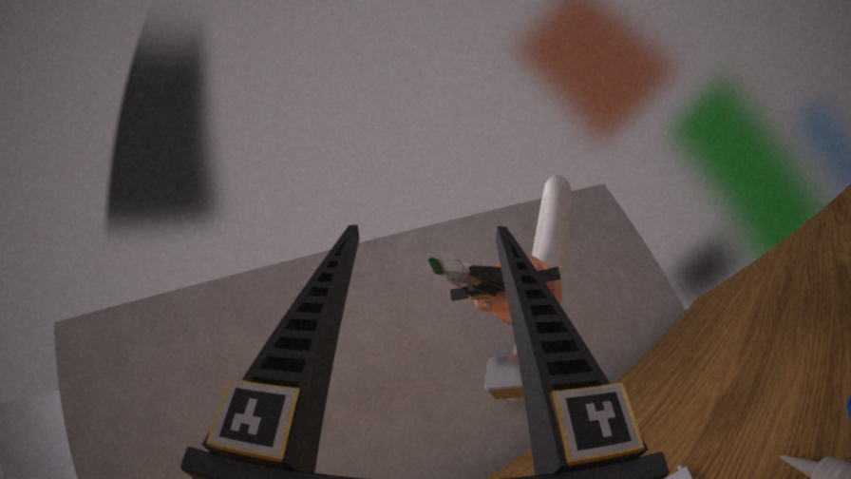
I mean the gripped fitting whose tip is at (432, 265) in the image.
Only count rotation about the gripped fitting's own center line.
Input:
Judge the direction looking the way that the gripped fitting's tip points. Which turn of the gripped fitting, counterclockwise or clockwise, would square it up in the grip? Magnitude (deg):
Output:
Counterclockwise, 20.5 degrees

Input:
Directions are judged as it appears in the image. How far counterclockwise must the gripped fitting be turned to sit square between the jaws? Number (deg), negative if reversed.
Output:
-20.5

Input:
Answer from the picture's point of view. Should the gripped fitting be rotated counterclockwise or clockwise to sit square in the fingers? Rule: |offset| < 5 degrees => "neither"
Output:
Clockwise

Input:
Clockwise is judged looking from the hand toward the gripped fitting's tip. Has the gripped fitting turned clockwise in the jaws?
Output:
Yes
